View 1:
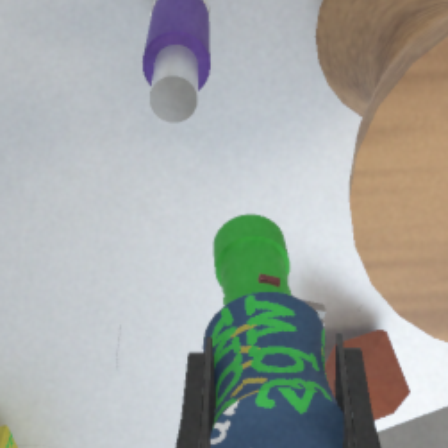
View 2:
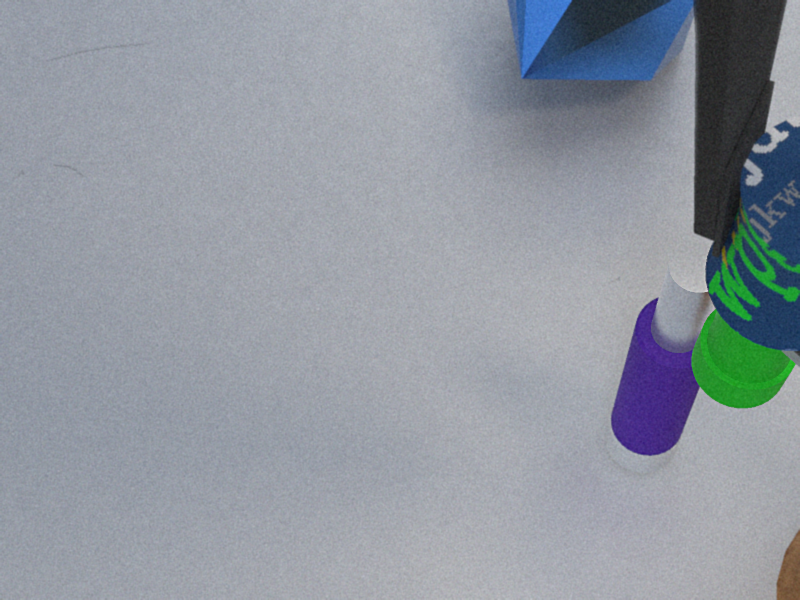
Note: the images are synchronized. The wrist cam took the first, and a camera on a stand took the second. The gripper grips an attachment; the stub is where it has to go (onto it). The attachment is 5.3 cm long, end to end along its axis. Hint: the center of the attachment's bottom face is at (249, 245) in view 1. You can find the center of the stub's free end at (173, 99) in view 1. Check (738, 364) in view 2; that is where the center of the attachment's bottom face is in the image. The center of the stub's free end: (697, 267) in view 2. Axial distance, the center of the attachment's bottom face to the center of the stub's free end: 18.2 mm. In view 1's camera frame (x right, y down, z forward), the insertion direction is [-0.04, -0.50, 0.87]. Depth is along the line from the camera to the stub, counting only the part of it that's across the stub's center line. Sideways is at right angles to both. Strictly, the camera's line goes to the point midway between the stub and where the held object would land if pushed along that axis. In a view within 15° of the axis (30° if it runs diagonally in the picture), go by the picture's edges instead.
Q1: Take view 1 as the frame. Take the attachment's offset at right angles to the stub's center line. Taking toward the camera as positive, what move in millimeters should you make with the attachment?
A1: 21.7 mm
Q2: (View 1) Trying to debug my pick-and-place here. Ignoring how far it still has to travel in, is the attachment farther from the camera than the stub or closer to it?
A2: Farther
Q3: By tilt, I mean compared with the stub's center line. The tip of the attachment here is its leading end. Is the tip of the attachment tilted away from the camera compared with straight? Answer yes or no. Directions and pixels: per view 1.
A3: no
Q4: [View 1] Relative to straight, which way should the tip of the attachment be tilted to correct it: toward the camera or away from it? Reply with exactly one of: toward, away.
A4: away
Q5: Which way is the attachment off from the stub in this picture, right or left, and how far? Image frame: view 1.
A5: Right, 13.4 mm
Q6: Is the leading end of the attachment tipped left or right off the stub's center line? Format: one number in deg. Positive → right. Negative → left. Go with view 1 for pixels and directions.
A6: -2.1
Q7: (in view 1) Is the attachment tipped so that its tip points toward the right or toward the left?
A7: Its tip points toward the left.
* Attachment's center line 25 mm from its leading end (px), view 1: (261, 324)
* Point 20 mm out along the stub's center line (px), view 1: (170, 136)
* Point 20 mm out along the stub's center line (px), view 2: (718, 202)
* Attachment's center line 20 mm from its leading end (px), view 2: (767, 309)
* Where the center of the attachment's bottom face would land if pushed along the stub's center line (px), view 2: (716, 415)
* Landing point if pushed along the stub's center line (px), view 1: (245, 204)
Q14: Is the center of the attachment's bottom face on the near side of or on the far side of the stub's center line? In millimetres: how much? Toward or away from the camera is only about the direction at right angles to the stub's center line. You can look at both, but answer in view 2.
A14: Near side, 23.2 mm
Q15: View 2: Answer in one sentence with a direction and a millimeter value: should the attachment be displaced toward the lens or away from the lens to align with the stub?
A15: It should be displaced 23.2 mm away from the lens.
